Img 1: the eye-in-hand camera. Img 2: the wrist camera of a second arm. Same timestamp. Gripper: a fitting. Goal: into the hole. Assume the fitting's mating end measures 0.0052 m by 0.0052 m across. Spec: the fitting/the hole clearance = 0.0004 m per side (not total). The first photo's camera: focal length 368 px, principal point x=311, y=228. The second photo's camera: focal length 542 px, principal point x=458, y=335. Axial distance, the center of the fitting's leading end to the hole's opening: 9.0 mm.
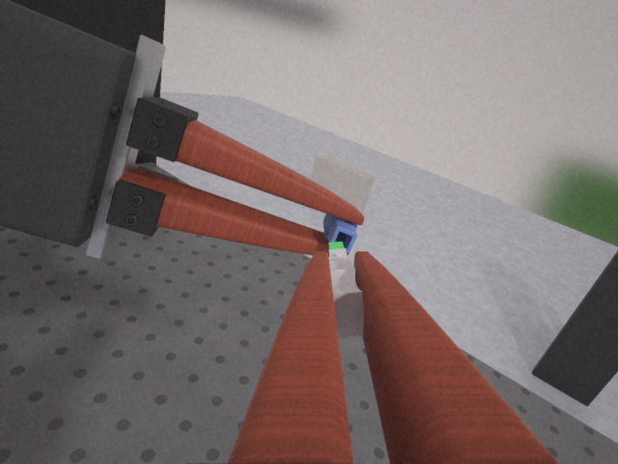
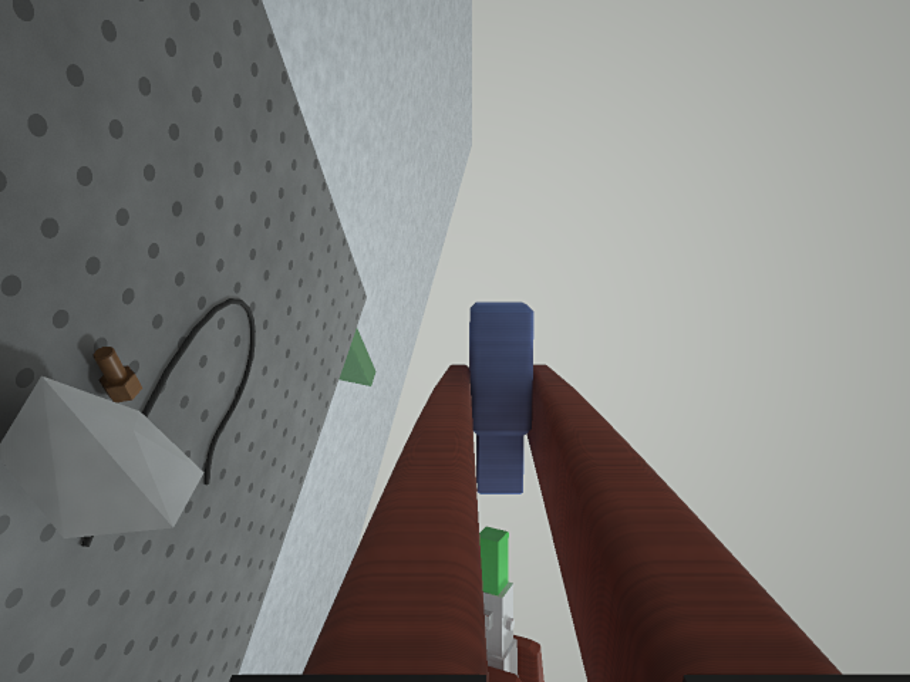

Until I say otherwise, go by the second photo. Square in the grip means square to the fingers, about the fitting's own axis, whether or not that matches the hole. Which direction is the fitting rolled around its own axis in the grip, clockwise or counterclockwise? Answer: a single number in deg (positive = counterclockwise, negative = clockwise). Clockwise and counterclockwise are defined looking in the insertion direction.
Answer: +5
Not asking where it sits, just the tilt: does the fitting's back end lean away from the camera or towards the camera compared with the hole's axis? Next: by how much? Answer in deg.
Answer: 0 deg
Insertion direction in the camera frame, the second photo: [0.00, -0.99, -0.12]
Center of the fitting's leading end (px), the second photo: x=491, y=533
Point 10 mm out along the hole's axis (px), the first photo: x=345, y=248
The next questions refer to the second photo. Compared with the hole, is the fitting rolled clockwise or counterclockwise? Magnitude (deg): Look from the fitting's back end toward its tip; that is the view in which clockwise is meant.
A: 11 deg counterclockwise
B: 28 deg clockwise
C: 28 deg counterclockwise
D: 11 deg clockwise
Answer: C
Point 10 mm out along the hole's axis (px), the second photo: x=498, y=531
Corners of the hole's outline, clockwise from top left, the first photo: x=339, y=231, x=352, y=236, x=346, y=249, x=333, y=244
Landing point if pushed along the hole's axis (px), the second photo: x=492, y=492
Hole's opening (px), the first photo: x=343, y=240
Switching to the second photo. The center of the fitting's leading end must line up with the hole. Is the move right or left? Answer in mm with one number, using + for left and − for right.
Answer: -1.3
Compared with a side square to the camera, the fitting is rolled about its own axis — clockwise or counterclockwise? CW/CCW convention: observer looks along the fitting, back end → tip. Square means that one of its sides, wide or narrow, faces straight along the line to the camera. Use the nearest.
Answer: Counterclockwise
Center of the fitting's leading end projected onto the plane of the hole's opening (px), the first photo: x=334, y=241
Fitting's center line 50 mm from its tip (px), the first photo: x=347, y=313
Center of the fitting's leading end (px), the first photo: x=336, y=248
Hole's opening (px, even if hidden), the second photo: x=498, y=485
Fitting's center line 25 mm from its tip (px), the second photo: x=490, y=646
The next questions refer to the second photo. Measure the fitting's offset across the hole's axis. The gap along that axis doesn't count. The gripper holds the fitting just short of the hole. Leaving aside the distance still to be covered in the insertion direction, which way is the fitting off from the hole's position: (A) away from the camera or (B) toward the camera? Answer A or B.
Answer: B
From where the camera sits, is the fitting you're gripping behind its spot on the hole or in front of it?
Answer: In front
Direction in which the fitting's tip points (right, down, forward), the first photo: [0.01, -0.28, 0.96]
